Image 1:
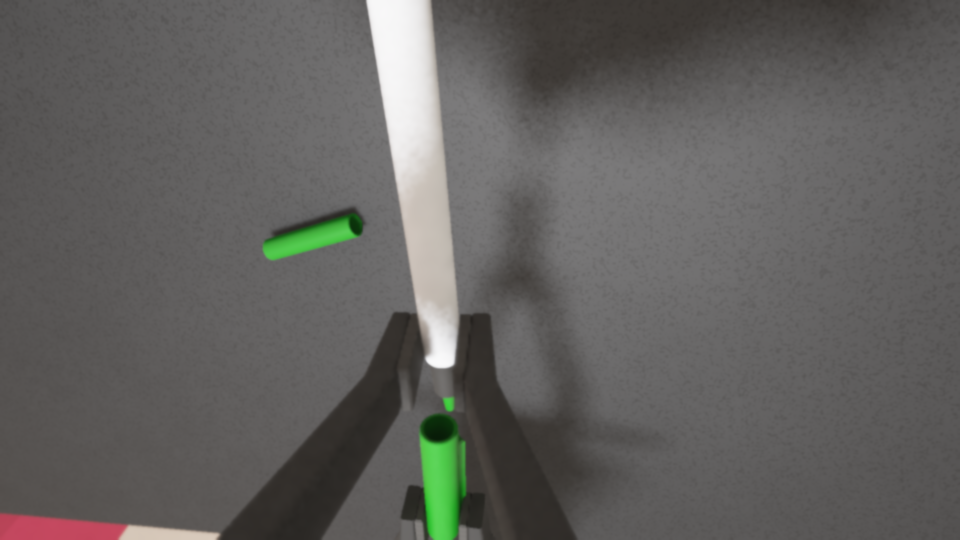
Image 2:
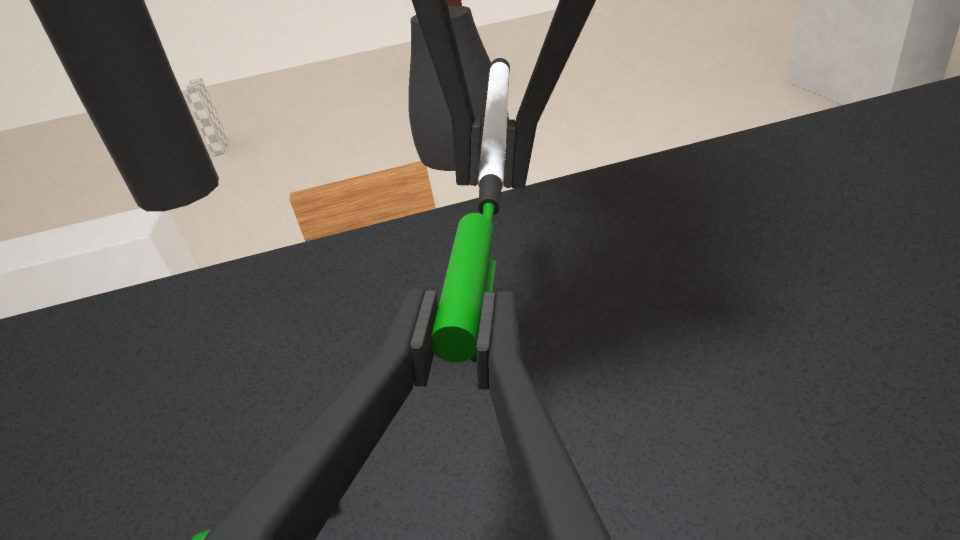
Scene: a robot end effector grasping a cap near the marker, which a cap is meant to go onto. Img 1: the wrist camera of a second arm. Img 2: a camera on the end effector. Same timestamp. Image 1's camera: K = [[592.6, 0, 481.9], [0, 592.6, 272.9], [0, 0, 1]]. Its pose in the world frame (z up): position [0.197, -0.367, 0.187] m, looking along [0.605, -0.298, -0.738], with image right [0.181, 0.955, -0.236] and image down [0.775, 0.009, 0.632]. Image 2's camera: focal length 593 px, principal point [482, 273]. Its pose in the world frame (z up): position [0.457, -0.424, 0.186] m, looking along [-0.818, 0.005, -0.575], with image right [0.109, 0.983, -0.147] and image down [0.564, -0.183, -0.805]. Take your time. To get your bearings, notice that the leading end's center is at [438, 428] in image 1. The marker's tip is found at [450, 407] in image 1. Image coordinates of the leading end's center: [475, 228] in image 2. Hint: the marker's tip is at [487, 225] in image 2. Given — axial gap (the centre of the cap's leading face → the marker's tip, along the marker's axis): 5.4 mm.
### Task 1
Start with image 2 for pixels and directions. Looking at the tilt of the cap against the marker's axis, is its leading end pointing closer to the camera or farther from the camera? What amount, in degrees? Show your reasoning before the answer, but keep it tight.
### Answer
If it were straight, the cap would be seen about 37° from end-on
It's seen about 30° from end-on
Its back end leans 37 - 30 = 7° closer to the camera, so its leading end points farther from the camera
Final answer: farther, 7°
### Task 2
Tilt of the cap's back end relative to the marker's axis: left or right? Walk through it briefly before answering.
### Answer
Leading end at [475, 228]
30 mm back along its center line: [463, 292]
If it were straight, that would be at [468, 304]
The difference has a component of 5.3 px left
At about 4.27 px/mm, that's 5.3 / 4.27 = 1.2 mm
Its back end leans asin(1.2 / 30) = 2° that way, so its leading end points right
Final answer: left
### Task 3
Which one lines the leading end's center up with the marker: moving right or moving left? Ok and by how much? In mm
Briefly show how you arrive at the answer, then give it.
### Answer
Leading end at [475, 228], marker at [487, 225]
Gap along the axis ≈ 5.4 mm
Pushed straight on, it lands at [477, 216]
Its miss has a component of 11.0 px left
Scale that way ≈ 3.54 px/mm
Offset = 11.0 / 3.54 = 3.1 mm
Final answer: right, 3.1 mm
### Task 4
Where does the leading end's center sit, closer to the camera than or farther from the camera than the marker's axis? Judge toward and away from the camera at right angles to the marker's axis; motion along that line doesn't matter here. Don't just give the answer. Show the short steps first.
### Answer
Image 2: leading end at [475, 228], marker at [487, 225]
Image 1: leading end at [438, 428], marker at [450, 407]
Let g be the gap along the axis, d the offset away from image 2's camera, and s the offset to the right in image 2
s ≈ -3.1 mm
In image 2 it looks 1.0 mm out along the axis: 0.59 g + 0.81 d + 0.01 s = 1.0
In image 1 it looks 4.7 mm out along the axis: 0.54 g - 0.83 d + 0.13 s = 4.7
Solving: g = 5.4 mm, d = -2.6 mm
Final answer: closer
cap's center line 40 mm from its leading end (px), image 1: [443, 511]
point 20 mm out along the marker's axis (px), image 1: [454, 446]
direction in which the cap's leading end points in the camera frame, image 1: [0.01, -0.78, -0.62]
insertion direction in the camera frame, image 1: [-0.03, -0.71, -0.71]
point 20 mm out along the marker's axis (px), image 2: [483, 271]
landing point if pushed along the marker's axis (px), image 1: [436, 416]
